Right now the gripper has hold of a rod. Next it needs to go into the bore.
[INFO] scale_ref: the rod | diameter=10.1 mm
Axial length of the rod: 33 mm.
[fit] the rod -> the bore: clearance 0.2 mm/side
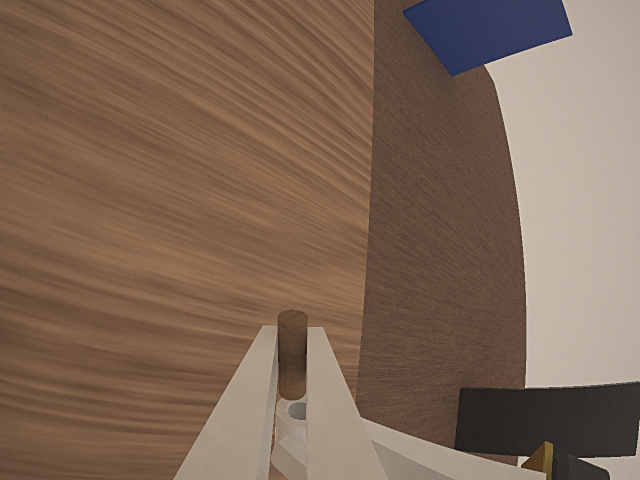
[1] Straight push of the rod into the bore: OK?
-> No. Tilt the rod's back end 3° to the right, pivoting on its tip. Move the rod 4 mm to the right and 3 mm further from the camera. Then slide it straight in.
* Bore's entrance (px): (300, 409)
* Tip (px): (292, 391)
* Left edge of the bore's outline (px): (288, 408)
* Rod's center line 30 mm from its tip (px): (292, 325)
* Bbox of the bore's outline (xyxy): [288, 400, 313, 418]
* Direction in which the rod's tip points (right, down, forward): [-0.04, 0.95, 0.30]
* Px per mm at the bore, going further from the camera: 1.7
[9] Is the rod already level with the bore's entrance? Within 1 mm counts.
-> No
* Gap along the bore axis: 12 mm
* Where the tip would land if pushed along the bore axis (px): (290, 413)
